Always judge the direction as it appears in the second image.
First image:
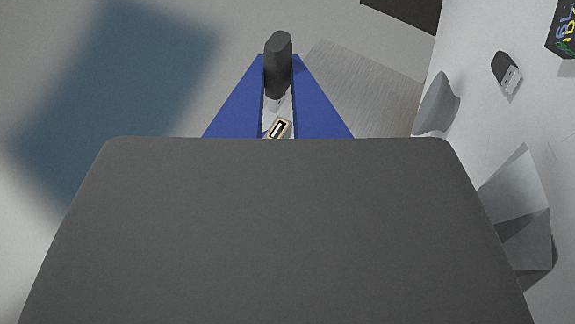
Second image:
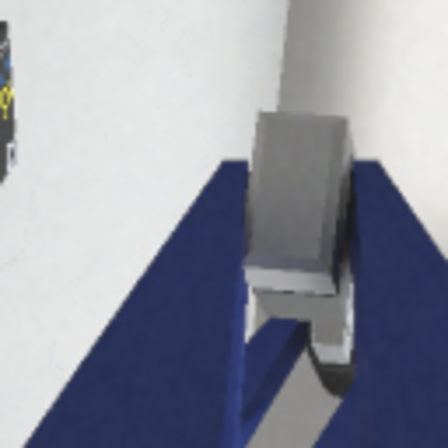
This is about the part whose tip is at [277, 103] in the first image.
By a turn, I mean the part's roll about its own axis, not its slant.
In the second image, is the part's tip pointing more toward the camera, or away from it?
toward

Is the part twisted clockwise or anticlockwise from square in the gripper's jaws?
anticlockwise
